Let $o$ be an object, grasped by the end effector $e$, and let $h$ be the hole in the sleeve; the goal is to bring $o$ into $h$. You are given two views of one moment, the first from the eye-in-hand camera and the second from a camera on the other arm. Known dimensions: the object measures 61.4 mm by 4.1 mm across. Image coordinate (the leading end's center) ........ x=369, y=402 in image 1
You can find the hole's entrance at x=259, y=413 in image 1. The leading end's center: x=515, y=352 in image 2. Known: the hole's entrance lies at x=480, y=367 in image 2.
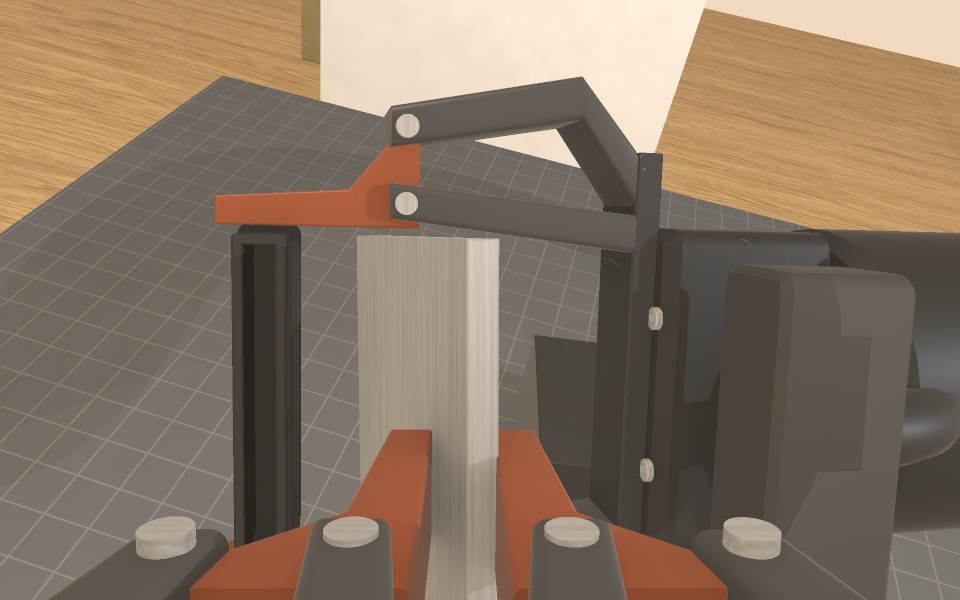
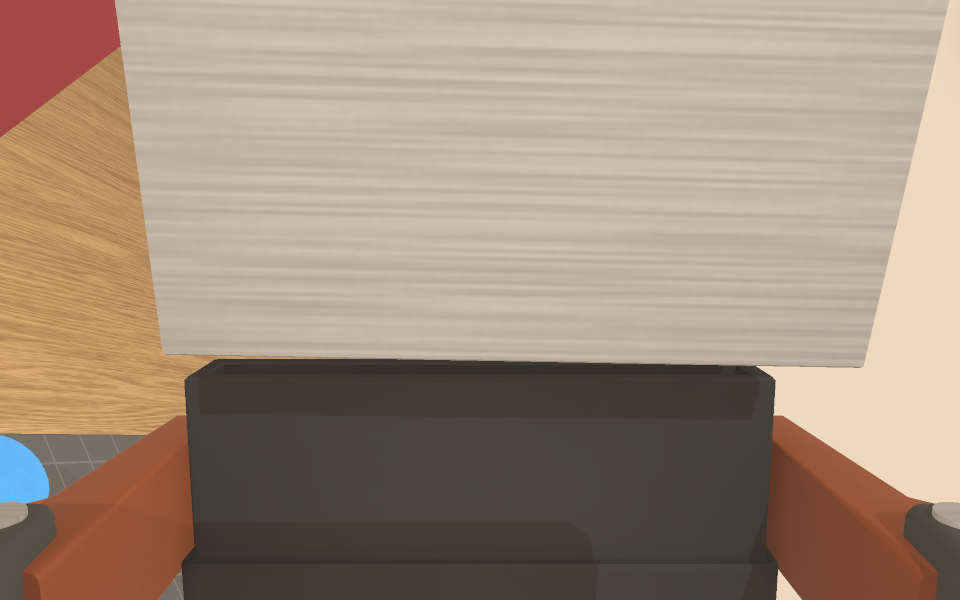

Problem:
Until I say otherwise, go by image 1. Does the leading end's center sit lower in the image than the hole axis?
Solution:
No

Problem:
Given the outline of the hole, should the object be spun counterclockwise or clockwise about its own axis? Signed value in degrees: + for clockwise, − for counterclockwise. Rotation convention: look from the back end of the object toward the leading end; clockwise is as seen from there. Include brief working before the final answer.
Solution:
Across its leading end, its midline runs from x=367, y=235 to x=371, y=562
Matched to the hole, that would run from x=370, y=235 to x=368, y=563
So it's rolled about 1° counterclockwise
=> 1

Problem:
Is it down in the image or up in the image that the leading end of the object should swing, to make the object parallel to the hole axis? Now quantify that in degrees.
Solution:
Up, 1°

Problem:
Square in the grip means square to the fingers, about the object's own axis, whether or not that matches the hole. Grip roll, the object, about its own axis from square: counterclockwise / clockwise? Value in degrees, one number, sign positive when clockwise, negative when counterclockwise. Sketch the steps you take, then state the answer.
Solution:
Across its leading end, its midline runs from x=367, y=235 to x=371, y=562
Square in the fingers, that would run from x=369, y=235 to x=370, y=562
So it's rolled about 1° counterclockwise
=> -1

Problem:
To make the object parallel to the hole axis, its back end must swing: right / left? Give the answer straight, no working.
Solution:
Left

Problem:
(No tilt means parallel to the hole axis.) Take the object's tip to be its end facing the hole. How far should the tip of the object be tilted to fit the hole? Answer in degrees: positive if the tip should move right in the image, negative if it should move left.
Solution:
+12°

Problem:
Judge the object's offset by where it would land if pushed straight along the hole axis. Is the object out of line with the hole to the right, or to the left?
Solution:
right

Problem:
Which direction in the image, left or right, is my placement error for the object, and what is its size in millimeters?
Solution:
Right, 20.2 mm
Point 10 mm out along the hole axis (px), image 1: x=254, y=429
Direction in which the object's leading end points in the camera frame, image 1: [-0.40, -0.09, 0.91]
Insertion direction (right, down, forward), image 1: [-0.20, -0.12, 0.97]
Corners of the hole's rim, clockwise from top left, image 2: x=206, y=373, x=223, y=362, x=736, y=362, x=753, y=373
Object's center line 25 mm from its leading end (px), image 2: x=530, y=61
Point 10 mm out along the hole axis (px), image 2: x=480, y=284
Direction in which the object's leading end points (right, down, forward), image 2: [-0.03, 0.94, 0.35]
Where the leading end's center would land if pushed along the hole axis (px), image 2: x=515, y=420
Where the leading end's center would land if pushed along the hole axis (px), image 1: x=368, y=394

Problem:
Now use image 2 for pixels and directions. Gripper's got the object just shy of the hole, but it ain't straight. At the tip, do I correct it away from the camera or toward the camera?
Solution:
Toward

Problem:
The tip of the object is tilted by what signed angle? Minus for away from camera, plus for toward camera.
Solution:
-12°
